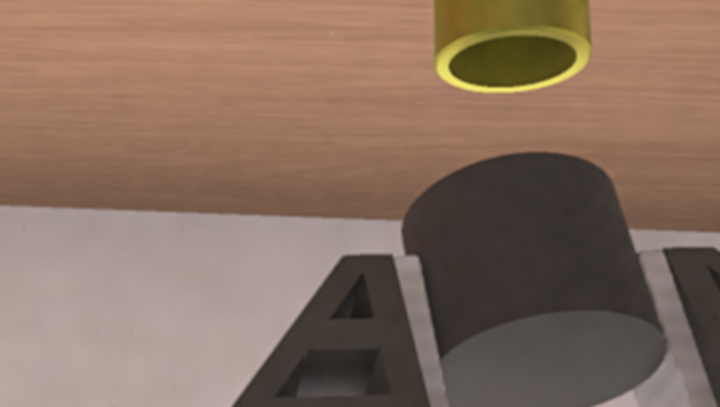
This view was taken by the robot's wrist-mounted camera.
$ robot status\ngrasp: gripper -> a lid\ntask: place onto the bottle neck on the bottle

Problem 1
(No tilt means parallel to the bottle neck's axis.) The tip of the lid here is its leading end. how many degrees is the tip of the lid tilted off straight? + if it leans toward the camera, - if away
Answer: -17°
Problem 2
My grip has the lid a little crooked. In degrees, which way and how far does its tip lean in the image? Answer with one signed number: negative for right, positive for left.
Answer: 10°
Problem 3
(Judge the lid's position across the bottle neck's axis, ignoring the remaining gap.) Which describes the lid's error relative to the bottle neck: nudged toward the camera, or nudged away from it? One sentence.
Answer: It's nudged away from the camera.
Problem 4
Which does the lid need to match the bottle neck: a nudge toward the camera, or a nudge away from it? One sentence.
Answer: It needs a nudge toward the camera.
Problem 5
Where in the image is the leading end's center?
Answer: (505, 215)
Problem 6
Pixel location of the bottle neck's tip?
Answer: (511, 62)
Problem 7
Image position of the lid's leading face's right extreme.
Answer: (614, 196)
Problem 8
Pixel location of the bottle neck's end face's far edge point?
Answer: (512, 92)
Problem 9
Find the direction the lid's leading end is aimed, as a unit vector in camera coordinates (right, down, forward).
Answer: [-0.01, -0.83, 0.56]
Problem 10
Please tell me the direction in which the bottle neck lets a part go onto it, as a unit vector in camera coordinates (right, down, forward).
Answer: [0.07, -0.96, 0.26]
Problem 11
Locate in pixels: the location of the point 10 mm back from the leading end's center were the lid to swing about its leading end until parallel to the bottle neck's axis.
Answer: (508, 318)
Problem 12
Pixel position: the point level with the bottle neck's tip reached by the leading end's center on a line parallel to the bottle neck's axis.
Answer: (501, 77)
